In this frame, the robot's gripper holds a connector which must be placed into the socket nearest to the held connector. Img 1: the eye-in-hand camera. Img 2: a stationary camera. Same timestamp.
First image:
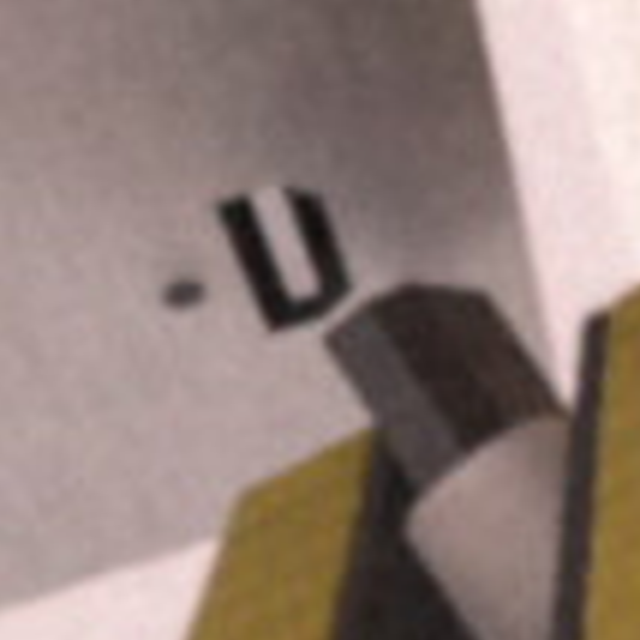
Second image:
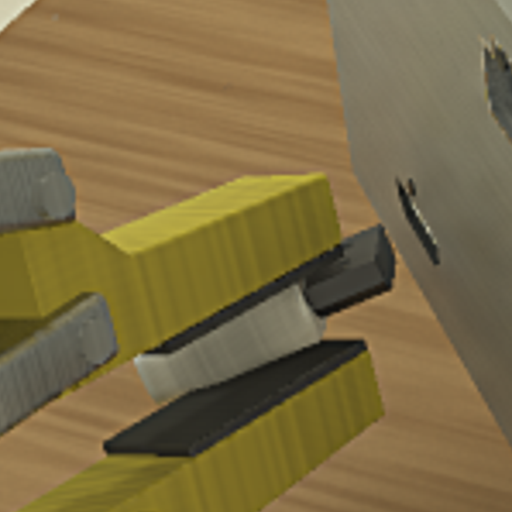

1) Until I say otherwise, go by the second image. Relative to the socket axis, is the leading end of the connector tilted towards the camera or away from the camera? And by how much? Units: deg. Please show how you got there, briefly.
If it were straight, the connector would be seen about 80° from end-on
It's seen about 99° from end-on
Its back end leans 99 - 80 = 19° away from the camera, so its leading end points towards the camera
=> towards, 19°
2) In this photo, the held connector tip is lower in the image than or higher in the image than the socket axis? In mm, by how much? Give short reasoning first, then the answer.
Leading end at (387,258), socket at (418,225)
Gap along the axis ≈ 3.5 mm
Pushed straight in, it lands at (417,249)
Its miss has a component of 22.8 px down in the image
Scale that way ≈ 8.97 px/mm
Offset = 22.8 / 8.97 = 2.5 mm
=> lower, 2.5 mm
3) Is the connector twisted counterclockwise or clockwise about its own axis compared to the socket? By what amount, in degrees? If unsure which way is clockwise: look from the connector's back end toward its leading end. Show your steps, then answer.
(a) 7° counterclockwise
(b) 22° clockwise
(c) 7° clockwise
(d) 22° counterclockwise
Across its leading end, its midline runs from (379,240) to (395,275)
Matched to the socket, that would run from (379,243) to (395,271)
So it's rolled about 22° counterclockwise
=> d
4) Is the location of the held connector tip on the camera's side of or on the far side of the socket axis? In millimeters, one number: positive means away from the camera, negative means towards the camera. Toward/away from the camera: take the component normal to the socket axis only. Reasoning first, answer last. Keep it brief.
The second image: leading end at (387,258), socket at (418,225)
The first image: leading end at (411,310), socket at (290,258)
Let g be the gap along the axis, d the offset away from the second image's camera, and s the offset downward in the second image
s ≈ 2.5 mm
In the second image it looks 4.3 mm out along the axis: 0.98 g + 0.2 d = 4.3
In the first image it looks 4.8 mm across the axis (right is positive): 0.64 d + 0.77 s = 4.8
Solving: g = 3.5 mm, d = 4.5 mm
=> 4.5
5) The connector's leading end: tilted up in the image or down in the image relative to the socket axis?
up
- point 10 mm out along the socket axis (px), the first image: (342,447)
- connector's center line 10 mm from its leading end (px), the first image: (529,483)
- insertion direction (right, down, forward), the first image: [-0.32, -0.80, 0.50]
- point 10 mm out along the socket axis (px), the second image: (332,250)
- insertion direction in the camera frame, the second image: [0.93, -0.26, 0.25]
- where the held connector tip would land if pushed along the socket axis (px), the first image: (393,247)
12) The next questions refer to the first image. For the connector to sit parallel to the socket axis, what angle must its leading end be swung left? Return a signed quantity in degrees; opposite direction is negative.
-17
